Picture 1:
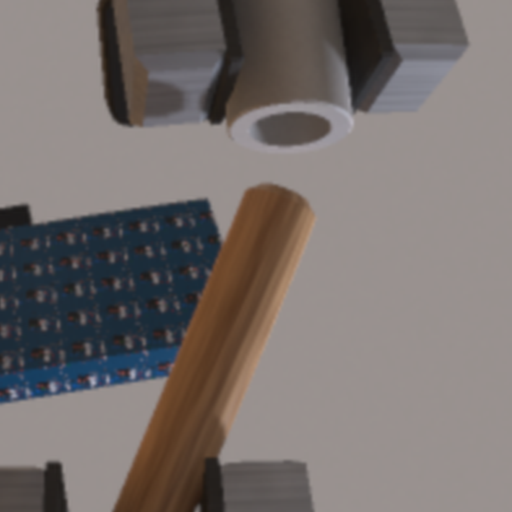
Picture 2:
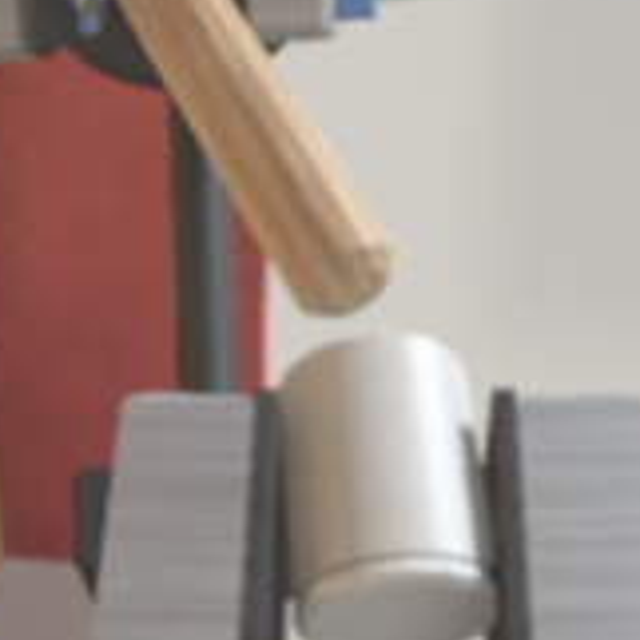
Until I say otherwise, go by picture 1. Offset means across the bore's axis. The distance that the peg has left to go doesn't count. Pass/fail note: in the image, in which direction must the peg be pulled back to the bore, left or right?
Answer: Right

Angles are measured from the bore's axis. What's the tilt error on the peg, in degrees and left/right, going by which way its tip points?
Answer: 25° right

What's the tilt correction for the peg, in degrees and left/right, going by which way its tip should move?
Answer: 25° left

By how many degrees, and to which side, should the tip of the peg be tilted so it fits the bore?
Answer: 25° to the left

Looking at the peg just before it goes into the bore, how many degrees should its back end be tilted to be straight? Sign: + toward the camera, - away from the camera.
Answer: +4°

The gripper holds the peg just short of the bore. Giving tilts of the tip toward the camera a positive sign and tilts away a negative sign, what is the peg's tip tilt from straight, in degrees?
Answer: +4°

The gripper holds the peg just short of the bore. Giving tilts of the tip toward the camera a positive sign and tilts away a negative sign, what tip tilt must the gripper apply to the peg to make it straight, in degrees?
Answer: -4°

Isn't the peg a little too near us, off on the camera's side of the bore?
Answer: No
